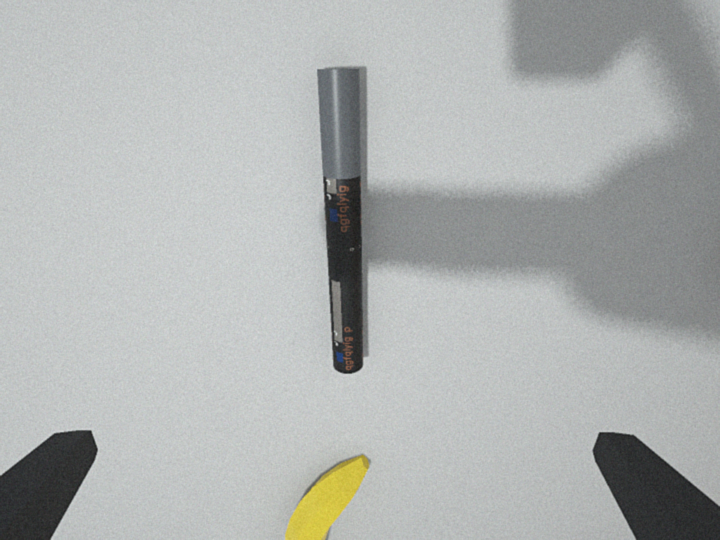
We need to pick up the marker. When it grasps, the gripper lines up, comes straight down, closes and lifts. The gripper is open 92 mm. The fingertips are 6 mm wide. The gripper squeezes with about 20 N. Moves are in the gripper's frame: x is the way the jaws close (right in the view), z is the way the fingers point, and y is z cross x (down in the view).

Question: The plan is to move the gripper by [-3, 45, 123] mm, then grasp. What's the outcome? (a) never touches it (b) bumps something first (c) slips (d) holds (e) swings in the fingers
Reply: d

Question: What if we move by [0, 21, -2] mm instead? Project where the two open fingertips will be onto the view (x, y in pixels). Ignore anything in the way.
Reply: [116, 522] and [572, 522]

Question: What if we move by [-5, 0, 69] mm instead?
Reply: [194, 270] and [474, 273]
